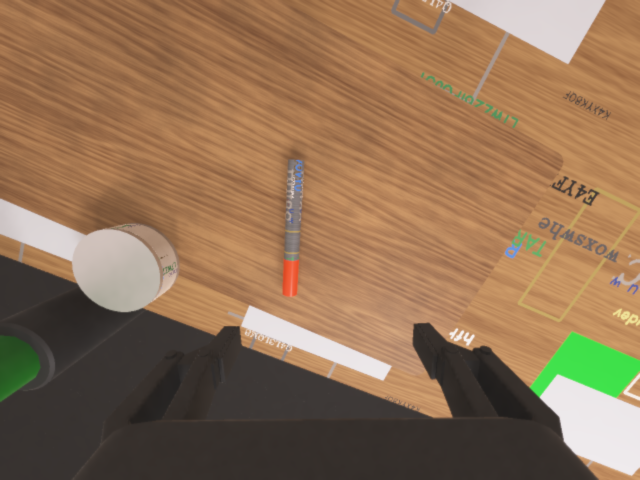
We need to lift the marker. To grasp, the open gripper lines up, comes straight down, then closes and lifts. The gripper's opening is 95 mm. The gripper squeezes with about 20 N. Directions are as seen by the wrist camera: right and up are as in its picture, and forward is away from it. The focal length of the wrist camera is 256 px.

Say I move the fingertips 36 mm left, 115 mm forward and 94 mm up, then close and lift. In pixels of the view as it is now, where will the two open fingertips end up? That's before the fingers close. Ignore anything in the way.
(240, 200) and (335, 197)

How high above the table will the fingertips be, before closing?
8 mm

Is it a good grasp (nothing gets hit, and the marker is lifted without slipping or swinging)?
Yes

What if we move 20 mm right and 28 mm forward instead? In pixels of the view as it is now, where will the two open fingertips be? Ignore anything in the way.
(283, 320) and (426, 318)

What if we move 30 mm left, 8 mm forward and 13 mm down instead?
(193, 352) and (355, 350)

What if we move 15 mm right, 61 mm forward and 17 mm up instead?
(283, 285) and (403, 283)

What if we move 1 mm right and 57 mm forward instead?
(265, 308) and (387, 306)

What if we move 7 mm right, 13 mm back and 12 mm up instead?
(247, 322) and (436, 319)

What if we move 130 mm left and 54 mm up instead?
(8, 239) and (177, 235)

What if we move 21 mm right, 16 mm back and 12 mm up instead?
(274, 324) and (467, 321)

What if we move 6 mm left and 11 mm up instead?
(229, 316) and (401, 313)
